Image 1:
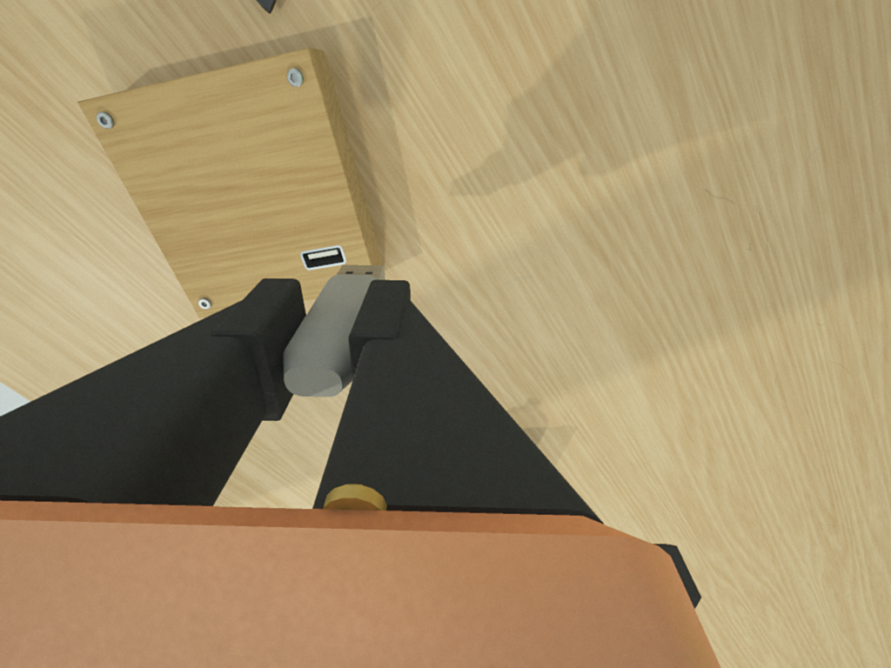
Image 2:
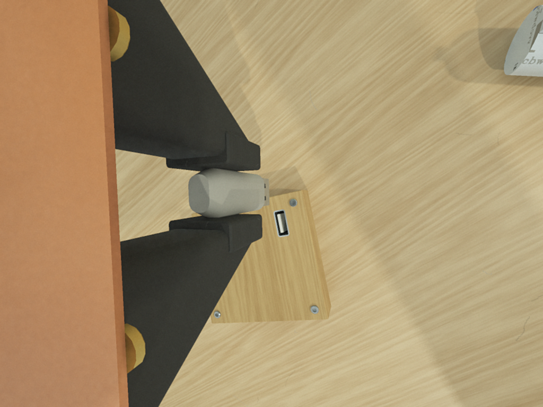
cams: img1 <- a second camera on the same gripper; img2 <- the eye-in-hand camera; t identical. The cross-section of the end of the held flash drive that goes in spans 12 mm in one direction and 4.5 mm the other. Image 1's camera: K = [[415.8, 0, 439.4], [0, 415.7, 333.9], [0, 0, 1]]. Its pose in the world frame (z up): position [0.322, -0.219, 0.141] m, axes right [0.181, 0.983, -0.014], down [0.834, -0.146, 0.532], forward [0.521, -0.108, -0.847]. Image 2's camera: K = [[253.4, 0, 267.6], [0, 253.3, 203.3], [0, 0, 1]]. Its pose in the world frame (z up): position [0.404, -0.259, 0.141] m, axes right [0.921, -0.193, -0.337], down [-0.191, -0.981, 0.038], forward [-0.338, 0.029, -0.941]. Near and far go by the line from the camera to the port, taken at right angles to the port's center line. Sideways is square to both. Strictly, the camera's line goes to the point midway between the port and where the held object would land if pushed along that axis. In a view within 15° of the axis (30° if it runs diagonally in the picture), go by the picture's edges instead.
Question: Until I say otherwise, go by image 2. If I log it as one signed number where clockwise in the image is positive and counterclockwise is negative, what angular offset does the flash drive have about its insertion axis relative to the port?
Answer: 11°
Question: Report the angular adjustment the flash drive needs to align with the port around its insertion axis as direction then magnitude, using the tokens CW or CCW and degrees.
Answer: CCW 11
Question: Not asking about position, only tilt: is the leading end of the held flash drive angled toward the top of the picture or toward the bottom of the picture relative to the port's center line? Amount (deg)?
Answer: up, 1°
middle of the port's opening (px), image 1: [323, 257]
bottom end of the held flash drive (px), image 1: [363, 272]
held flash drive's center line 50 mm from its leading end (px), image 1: [313, 382]
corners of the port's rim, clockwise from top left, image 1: [301, 253], [339, 246], [344, 262], [307, 268]
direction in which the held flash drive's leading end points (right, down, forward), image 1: [0.03, -0.52, 0.85]
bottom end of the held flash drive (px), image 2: [264, 192]
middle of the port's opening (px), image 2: [281, 223]
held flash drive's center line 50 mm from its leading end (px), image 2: [198, 193]
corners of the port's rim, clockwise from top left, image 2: [274, 212], [283, 210], [288, 234], [279, 236]
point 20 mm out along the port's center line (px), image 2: [268, 228]
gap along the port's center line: 17 mm
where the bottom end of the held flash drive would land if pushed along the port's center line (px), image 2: [276, 192]
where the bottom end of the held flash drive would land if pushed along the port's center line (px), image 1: [372, 250]
